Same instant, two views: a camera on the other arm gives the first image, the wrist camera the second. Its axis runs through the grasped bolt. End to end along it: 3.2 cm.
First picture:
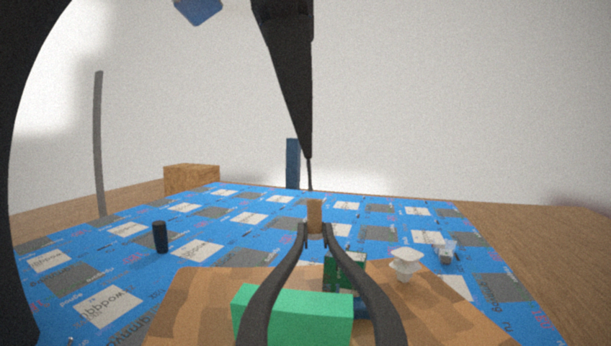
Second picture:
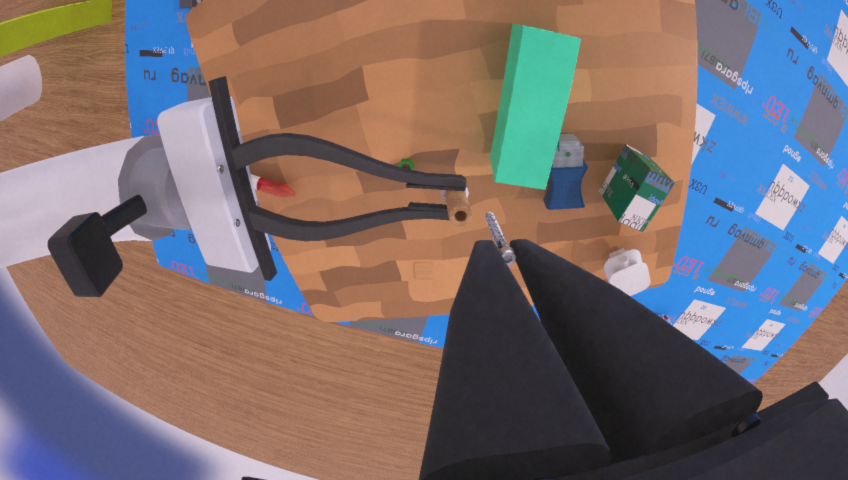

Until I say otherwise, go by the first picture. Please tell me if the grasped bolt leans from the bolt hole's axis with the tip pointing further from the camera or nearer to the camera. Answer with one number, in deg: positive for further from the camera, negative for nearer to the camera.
0

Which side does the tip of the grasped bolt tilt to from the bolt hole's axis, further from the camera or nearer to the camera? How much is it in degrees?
0°

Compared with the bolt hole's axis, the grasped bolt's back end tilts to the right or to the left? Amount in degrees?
left, 2°

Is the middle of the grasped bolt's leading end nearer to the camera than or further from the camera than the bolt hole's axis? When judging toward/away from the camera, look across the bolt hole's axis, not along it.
further

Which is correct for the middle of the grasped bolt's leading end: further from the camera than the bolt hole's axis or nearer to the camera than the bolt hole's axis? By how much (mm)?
further, 11.4 mm

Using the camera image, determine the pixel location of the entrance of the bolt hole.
(314, 199)

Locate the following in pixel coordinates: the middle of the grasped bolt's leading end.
(310, 191)

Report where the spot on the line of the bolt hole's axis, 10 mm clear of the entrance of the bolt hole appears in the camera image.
(313, 184)

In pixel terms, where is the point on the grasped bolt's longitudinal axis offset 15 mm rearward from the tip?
(309, 169)

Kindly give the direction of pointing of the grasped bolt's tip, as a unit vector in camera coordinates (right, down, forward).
[0.07, 1.00, 0.02]

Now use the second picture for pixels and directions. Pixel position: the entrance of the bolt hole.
(460, 216)

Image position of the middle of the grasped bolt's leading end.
(489, 216)

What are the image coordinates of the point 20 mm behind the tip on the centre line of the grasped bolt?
(500, 240)

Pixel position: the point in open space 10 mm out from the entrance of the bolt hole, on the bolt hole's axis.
(463, 228)

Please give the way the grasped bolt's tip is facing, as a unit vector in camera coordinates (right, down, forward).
[-0.03, -0.49, 0.87]

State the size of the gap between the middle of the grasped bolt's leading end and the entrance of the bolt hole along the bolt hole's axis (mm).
4.2 mm

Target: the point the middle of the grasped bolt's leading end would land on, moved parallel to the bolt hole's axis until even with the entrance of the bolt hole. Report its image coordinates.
(487, 211)

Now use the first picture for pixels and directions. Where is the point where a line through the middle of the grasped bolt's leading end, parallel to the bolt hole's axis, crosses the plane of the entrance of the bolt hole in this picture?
(310, 197)
